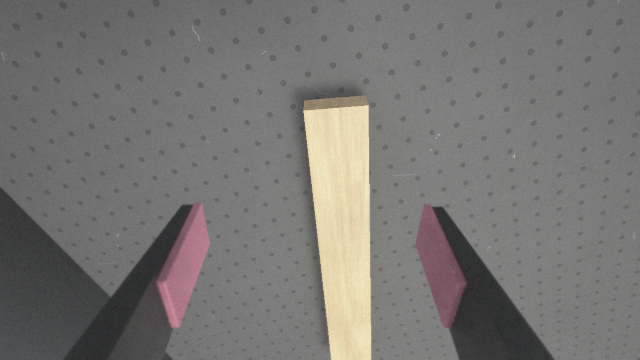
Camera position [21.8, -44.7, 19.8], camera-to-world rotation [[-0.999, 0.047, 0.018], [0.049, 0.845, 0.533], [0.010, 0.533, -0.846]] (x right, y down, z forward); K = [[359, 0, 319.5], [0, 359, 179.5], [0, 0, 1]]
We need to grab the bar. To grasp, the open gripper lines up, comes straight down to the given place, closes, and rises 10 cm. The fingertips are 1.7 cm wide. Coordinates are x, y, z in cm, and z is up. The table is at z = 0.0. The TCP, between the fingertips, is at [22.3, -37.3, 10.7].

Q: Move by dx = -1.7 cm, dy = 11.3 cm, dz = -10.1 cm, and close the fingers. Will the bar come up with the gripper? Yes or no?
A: Yes
